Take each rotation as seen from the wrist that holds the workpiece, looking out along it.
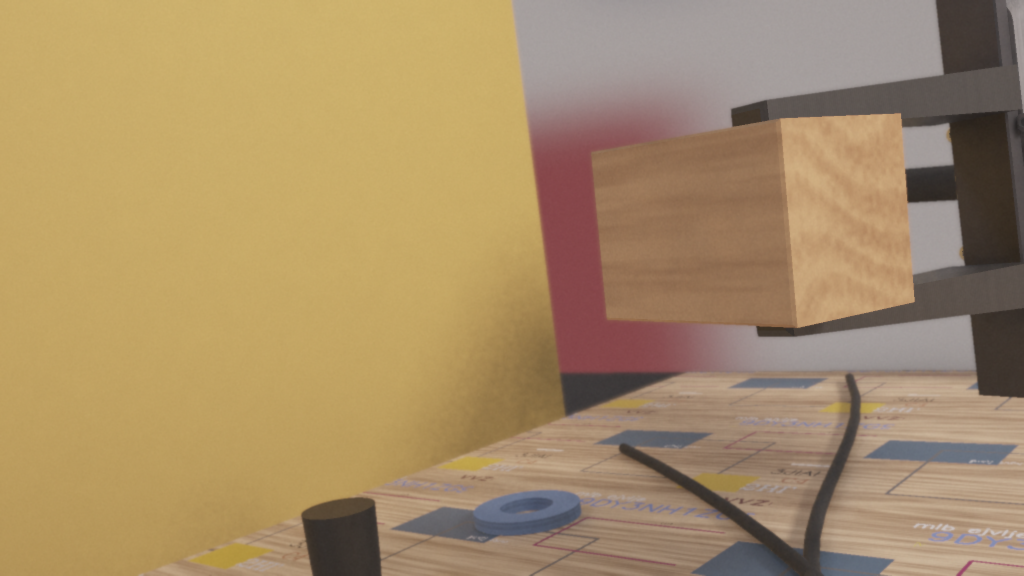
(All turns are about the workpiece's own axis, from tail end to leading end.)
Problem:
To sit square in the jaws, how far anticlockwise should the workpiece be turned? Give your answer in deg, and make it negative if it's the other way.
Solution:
-2
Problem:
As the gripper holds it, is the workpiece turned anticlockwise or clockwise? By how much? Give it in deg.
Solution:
2 degrees anticlockwise
